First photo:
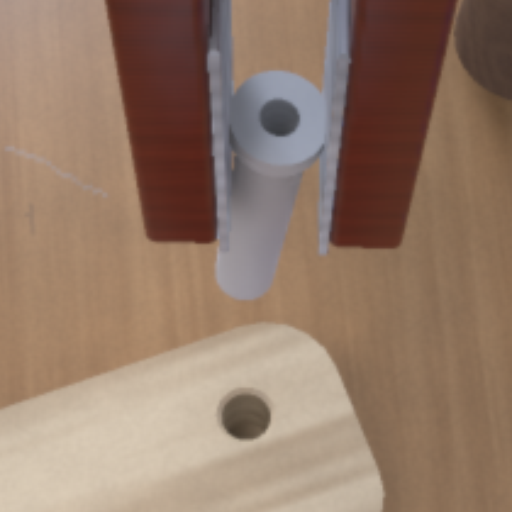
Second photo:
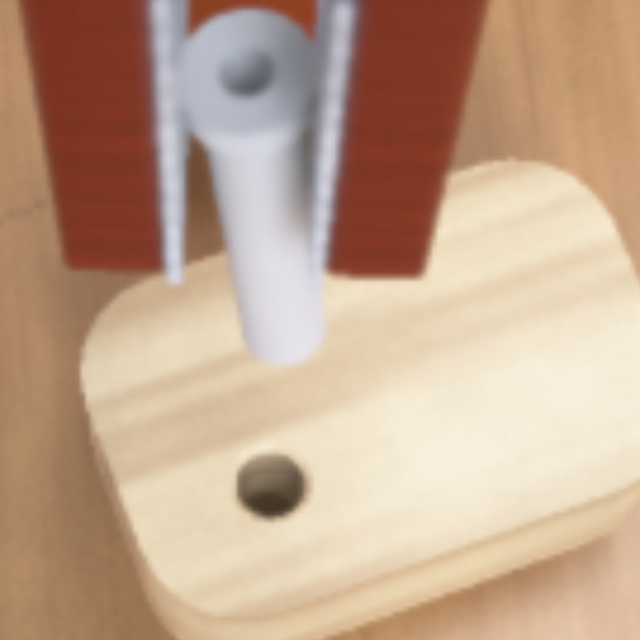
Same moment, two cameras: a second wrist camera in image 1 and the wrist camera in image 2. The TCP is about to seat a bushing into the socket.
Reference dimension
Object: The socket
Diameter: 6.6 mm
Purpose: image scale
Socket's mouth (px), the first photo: (246, 415)
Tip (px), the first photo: (244, 272)
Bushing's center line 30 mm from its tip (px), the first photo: (278, 121)
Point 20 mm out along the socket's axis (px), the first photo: (244, 354)
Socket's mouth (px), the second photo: (270, 482)
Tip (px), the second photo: (283, 327)
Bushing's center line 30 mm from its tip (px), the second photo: (247, 79)
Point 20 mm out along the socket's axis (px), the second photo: (277, 399)
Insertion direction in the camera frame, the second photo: [-0.01, 0.18, 0.98]
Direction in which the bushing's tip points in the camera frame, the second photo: [0.09, 0.24, 0.97]
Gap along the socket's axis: 37.3 mm
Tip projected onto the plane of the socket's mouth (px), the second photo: (269, 498)
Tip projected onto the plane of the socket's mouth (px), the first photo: (246, 403)
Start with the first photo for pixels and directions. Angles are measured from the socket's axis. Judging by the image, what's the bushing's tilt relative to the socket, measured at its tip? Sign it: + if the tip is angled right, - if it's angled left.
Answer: -6°
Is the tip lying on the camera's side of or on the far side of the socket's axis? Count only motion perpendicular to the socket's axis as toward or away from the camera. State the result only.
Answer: Far side
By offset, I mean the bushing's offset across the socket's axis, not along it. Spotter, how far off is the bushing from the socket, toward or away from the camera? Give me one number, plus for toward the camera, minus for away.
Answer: -1.6 mm
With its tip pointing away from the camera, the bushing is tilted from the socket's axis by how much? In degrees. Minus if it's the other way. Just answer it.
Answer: +3
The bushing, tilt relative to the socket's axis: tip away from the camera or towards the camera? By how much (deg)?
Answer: Away, 3°
